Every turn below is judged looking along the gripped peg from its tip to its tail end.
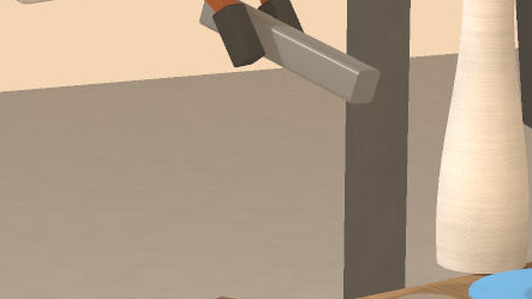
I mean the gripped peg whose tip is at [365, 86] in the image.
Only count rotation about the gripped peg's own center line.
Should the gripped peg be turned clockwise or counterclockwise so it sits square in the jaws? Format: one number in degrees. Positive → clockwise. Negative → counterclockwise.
-8
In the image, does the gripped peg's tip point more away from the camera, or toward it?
Toward
